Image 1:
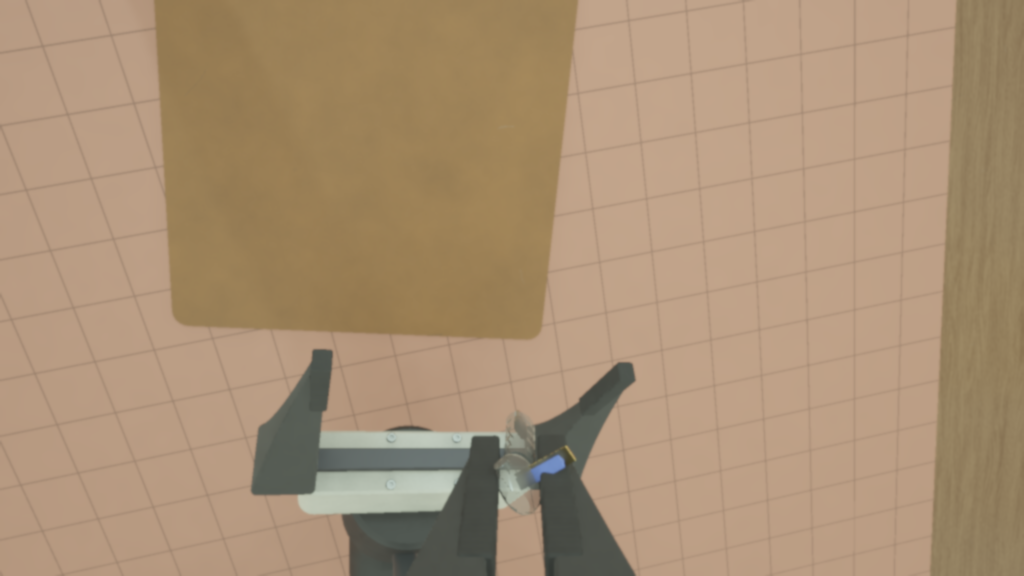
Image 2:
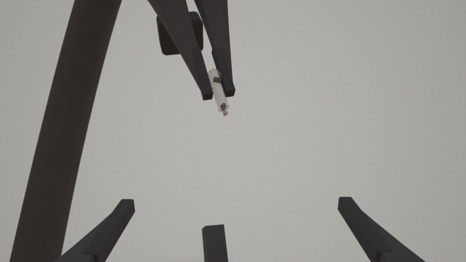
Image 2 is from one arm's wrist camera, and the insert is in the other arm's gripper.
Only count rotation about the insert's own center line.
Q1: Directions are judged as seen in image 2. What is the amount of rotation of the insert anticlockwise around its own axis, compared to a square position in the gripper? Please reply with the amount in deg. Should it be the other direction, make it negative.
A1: -32

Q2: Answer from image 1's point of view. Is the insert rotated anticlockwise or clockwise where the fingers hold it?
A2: Anticlockwise
